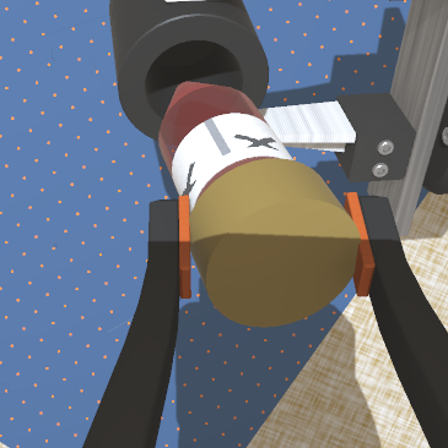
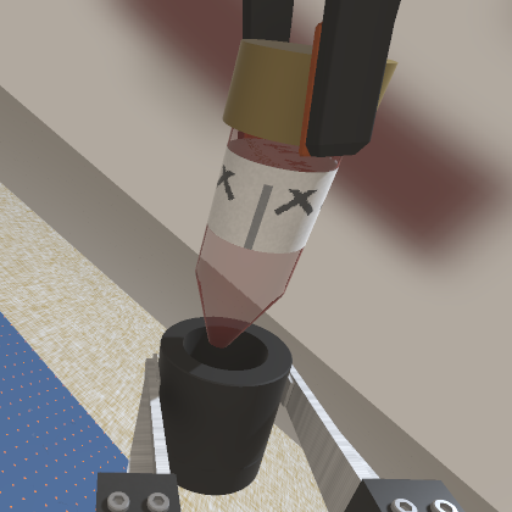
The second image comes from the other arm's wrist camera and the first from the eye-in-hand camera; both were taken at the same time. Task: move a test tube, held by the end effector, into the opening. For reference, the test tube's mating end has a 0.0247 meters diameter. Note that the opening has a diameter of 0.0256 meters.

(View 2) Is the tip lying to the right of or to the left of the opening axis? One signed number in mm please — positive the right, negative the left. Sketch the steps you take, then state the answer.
Tip at (218, 341), opening at (225, 346)
Gap along the axis ≈ 0.6 mm
Pushed straight in, it lands at (218, 343)
Its miss has a component of 7.5 px to the left
Scale that way ≈ 3.34 px/mm
Offset = 7.5 / 3.34 = 2.2 mm
Answer: -2.2

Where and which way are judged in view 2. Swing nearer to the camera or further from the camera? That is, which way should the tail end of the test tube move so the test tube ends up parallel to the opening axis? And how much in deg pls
Further, 5°

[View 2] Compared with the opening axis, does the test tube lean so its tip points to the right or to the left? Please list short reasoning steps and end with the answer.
Tip at (218, 341)
50 mm back along its center line: (275, 172)
If it were straight, that would be at (251, 165)
The difference has a component of 24.6 px to the right
At about 4.39 px/mm, that's 24.6 / 4.39 = 5.6 mm
Its tail end leans asin(5.6 / 50) = 6° that way, so its tip points to the left
Answer: Left

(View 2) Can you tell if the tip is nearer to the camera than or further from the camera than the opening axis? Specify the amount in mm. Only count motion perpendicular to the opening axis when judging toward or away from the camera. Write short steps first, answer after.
View 2: tip at (218, 341), opening at (225, 346)
View 1: tip at (186, 92), opening at (193, 84)
Let g be the gap along the axis, d the offset away from view 2's camera, and s the offset to the right in view 2
s ≈ -2.2 mm
In view 2 it looks 1.2 mm out along the axis: 0.86 g + 0.51 d = 1.2
In view 1 it looks -2.3 mm across the axis (right is positive): -0.85 d + 0.53 s = -2.3
Solving: g = 0.6 mm, d = 1.3 mm
Answer: Further, 1.3 mm
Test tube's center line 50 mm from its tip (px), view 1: (245, 197)
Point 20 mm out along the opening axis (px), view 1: (205, 127)
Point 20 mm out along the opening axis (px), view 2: (237, 285)
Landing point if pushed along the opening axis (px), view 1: (186, 91)
